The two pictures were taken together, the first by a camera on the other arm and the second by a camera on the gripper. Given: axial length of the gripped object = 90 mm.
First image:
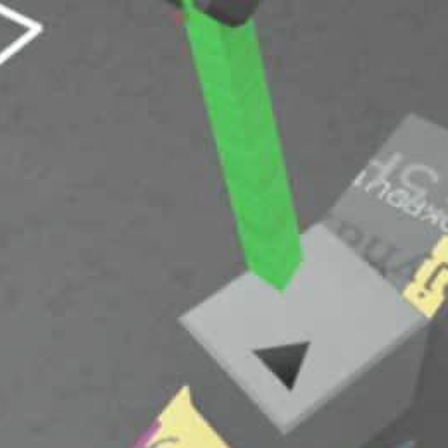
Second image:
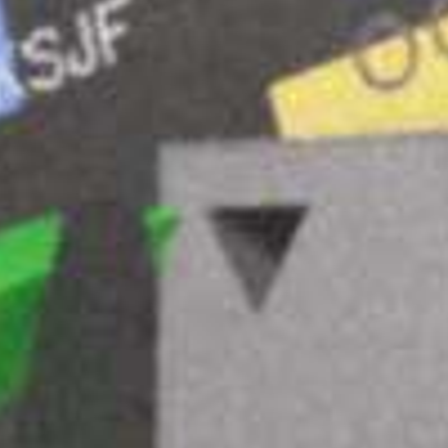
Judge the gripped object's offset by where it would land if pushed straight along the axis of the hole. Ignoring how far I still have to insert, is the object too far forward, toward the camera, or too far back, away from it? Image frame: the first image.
It's too far back.

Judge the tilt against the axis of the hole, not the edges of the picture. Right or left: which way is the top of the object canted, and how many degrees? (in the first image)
Left, 11 degrees

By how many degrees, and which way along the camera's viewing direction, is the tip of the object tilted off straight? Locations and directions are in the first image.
18° toward the camera

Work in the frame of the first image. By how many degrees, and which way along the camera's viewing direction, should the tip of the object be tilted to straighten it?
18° away from the camera

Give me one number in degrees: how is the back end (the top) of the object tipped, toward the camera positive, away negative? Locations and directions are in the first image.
-18°

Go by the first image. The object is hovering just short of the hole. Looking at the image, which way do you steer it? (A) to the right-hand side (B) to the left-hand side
A

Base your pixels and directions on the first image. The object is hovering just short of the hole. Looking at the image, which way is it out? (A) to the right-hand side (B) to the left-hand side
B
